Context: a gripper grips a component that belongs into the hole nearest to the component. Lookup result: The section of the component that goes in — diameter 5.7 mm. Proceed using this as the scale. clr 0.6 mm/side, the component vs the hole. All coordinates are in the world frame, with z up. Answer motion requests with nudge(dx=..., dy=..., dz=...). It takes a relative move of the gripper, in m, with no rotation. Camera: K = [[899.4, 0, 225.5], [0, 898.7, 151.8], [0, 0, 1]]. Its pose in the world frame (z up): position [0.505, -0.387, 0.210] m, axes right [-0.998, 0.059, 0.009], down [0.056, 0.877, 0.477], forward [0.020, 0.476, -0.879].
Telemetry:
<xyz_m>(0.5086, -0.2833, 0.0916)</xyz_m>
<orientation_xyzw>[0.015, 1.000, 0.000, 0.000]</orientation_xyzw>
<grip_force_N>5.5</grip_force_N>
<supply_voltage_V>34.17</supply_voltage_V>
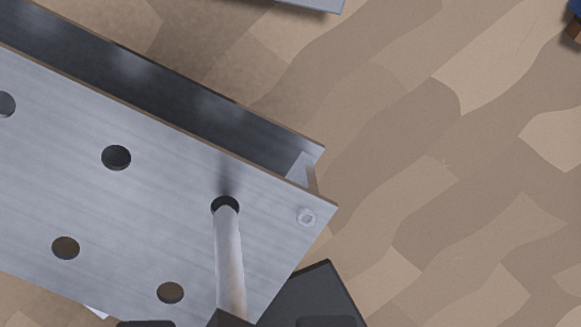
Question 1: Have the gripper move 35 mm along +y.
nudge(dx=0.0000, dy=0.0350, dz=0.0000)
